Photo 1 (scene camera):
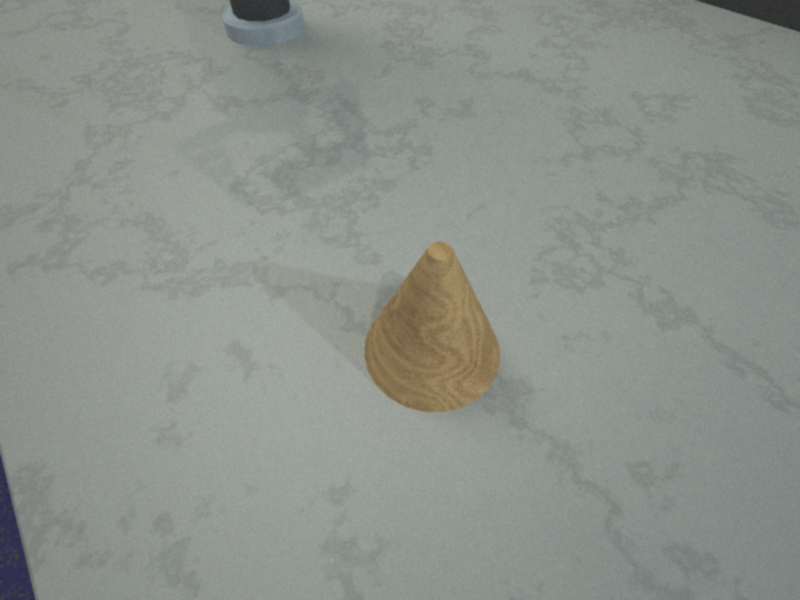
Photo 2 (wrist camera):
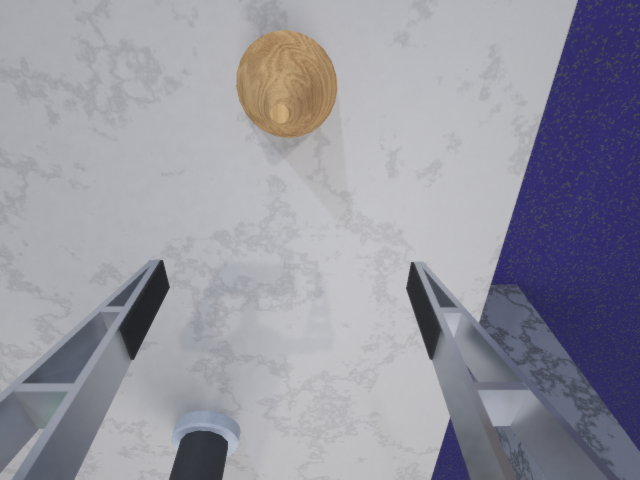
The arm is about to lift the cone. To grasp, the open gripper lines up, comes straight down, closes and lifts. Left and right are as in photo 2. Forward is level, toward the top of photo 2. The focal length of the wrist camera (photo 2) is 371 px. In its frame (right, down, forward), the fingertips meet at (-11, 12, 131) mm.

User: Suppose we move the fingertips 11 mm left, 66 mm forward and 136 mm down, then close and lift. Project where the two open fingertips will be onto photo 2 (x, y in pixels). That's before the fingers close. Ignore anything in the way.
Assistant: (200, 32) and (351, 36)

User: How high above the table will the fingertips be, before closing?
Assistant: 59 mm

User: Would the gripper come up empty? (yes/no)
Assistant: yes

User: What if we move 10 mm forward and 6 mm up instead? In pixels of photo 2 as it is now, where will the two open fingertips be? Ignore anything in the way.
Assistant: (153, 259) and (416, 261)
